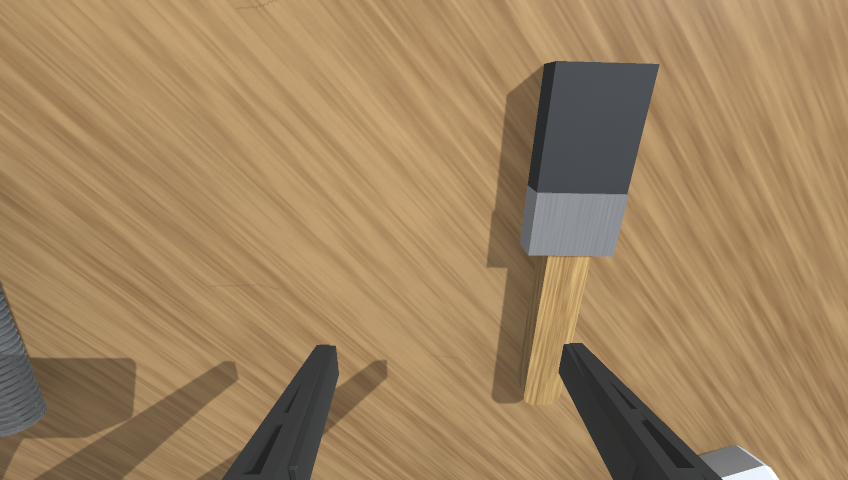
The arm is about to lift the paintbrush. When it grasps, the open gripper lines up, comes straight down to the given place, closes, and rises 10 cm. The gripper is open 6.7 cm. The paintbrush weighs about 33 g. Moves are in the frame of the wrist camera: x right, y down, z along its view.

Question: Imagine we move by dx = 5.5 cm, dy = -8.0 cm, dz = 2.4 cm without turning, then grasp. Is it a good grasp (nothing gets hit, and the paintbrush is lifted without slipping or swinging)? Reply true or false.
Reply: true

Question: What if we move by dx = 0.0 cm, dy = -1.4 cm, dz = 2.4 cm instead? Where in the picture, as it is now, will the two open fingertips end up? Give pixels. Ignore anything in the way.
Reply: [355, 300] and [536, 299]
